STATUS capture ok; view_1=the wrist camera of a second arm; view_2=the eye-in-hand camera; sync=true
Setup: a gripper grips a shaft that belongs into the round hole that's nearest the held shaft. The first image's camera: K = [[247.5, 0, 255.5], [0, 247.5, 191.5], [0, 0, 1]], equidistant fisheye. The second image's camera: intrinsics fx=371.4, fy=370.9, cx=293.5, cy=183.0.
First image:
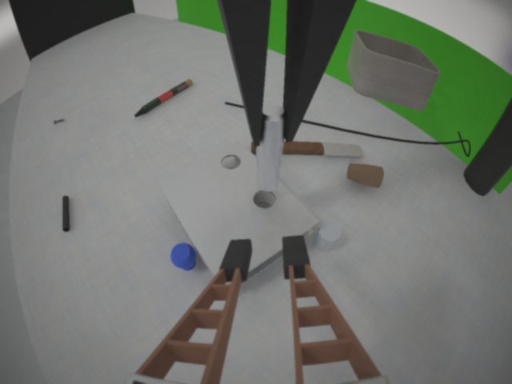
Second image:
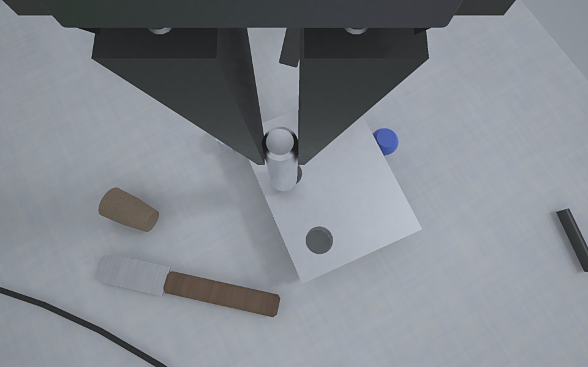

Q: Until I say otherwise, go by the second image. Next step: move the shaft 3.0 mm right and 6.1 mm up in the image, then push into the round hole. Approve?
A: Yes. It's already straight, so go ahead.
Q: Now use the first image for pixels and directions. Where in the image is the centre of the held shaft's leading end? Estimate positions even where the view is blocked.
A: [267, 184]
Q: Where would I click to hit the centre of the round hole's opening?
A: [264, 198]
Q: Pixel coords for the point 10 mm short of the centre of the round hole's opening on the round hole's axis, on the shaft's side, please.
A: [265, 190]
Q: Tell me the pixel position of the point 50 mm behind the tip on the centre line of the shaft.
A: [271, 129]
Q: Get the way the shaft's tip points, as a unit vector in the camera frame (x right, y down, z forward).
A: [-0.01, 0.60, 0.80]
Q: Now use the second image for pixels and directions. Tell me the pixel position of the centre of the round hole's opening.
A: [288, 173]
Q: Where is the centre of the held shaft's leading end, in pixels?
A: [283, 178]
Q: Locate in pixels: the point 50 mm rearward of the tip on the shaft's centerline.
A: [281, 152]
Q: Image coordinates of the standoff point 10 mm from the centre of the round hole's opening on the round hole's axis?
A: [288, 168]
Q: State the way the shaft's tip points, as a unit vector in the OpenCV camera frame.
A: [0.00, 0.24, 0.97]
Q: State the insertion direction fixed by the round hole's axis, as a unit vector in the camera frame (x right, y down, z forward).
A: [0.00, 0.24, 0.97]
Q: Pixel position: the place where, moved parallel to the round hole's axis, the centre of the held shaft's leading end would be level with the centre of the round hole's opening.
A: [284, 182]
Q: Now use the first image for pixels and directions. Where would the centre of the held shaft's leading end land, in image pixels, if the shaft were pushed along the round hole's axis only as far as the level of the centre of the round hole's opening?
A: [266, 191]
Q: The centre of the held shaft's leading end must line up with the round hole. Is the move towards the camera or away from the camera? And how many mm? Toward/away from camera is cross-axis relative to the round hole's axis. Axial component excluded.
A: Towards, 6.7 mm
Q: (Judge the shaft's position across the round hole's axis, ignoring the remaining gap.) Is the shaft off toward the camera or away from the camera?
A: away from the camera
